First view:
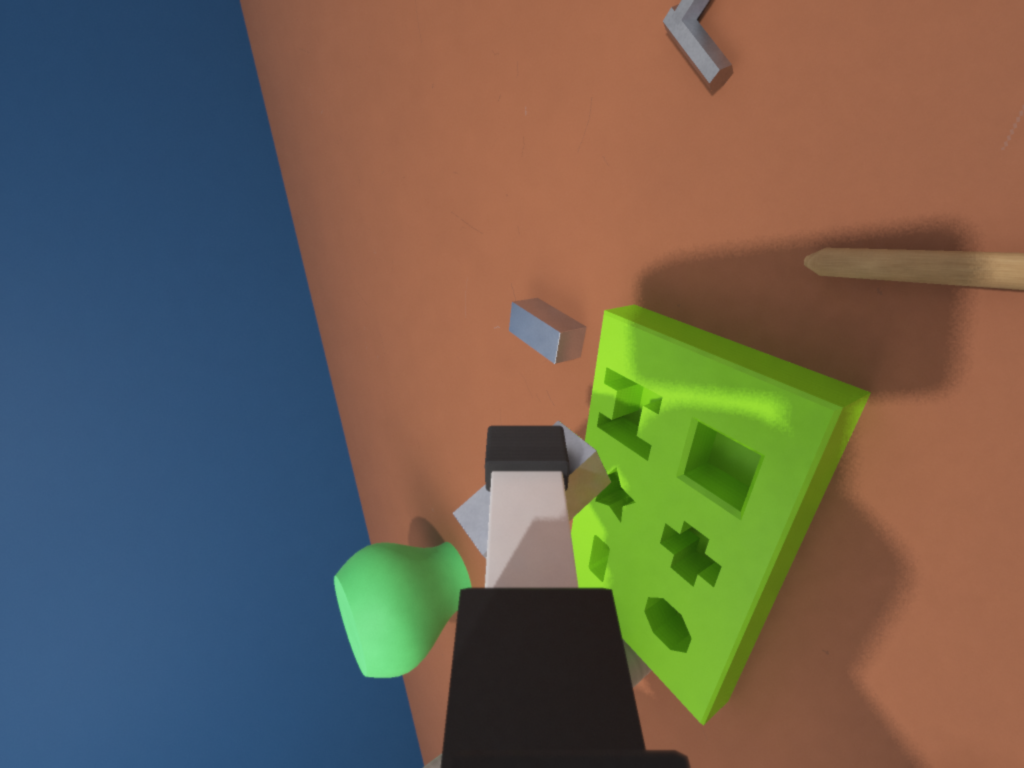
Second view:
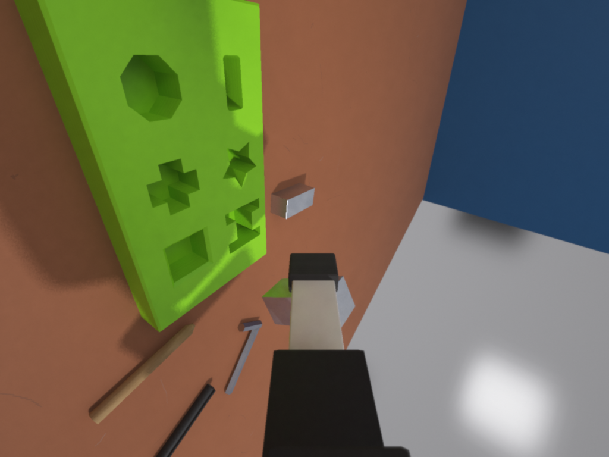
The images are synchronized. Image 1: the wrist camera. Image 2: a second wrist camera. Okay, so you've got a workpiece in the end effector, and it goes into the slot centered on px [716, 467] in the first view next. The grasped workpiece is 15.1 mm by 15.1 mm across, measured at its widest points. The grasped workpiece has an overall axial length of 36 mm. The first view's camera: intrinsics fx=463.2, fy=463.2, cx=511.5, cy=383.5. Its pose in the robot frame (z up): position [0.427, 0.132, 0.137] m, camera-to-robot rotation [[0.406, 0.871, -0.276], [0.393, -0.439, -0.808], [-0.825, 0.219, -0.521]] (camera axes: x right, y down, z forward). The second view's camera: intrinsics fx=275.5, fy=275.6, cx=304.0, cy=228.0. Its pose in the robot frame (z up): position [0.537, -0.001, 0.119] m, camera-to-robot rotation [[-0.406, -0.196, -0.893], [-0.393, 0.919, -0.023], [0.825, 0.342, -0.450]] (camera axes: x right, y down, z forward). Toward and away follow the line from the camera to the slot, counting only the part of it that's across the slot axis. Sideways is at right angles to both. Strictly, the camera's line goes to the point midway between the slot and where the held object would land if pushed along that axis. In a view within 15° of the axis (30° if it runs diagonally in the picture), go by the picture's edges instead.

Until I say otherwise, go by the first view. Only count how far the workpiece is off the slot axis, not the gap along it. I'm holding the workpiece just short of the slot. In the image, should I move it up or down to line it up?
down
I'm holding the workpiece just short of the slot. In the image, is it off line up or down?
up
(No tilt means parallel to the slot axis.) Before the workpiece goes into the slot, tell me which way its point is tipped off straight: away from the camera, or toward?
Toward
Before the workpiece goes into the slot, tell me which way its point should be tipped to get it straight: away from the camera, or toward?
Away
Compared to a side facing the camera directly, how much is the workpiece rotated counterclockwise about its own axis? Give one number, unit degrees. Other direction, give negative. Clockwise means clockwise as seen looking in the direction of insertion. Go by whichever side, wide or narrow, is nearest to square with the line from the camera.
35
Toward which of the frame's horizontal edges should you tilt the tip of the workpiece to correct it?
Toward the bottom edge
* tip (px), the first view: (584, 450)
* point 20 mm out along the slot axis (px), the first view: (674, 489)
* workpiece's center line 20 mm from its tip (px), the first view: (528, 502)
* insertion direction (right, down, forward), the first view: [0.82, -0.22, 0.52]
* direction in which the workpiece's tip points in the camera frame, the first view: [0.75, -0.63, 0.19]
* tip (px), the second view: (278, 300)
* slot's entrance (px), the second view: (190, 256)
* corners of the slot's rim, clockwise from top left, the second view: (166, 250), (205, 230), (210, 262), (175, 284)
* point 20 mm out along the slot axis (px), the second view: (218, 273)
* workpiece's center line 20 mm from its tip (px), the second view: (310, 301)
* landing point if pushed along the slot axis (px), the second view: (215, 264)
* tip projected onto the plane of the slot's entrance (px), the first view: (689, 409)
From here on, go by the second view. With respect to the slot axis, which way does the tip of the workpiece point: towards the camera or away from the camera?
away
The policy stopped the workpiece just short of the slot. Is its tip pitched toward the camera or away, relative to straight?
Its tip is pitched away from the camera.
